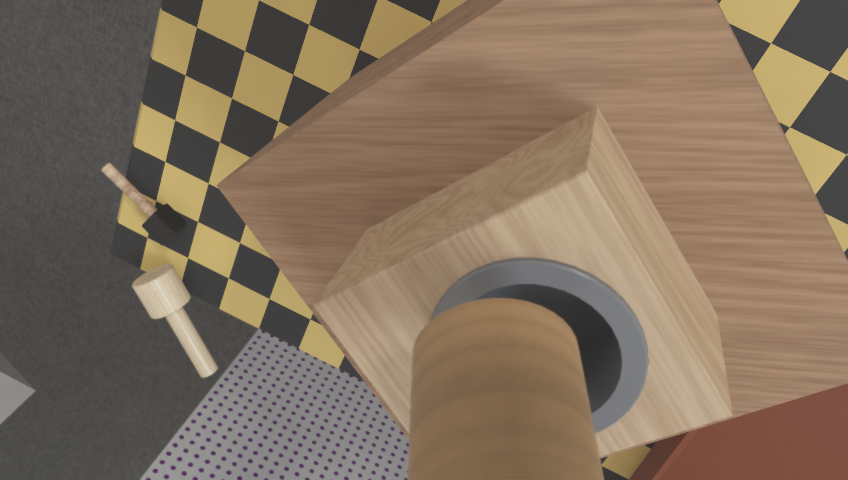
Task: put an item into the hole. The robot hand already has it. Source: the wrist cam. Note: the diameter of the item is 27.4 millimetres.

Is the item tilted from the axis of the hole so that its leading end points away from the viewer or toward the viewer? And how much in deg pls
Toward, 10 deg

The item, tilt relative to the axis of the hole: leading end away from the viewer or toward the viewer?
Toward

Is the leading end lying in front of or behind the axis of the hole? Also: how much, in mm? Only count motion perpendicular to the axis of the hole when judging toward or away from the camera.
In front, 11.1 mm

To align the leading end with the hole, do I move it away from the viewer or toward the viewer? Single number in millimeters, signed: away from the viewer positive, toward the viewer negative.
11.1

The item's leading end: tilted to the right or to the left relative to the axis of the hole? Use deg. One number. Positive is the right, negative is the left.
-15

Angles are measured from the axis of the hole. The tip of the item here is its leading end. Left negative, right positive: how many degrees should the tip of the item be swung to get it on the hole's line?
15°
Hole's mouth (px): [533, 358]
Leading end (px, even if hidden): [494, 349]
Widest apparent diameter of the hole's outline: 173 px
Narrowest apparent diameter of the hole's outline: 138 px
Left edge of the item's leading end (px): [424, 344]
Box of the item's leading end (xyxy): [424, 298, 564, 394]
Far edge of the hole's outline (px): [516, 421]
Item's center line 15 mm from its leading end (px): [499, 422]
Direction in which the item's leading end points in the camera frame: [0.02, -0.63, 0.77]
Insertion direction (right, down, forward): [0.25, -0.45, 0.86]
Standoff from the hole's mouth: 15.5 mm
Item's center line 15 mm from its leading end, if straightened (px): [477, 406]
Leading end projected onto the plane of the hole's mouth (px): [508, 301]
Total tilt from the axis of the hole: 18 deg
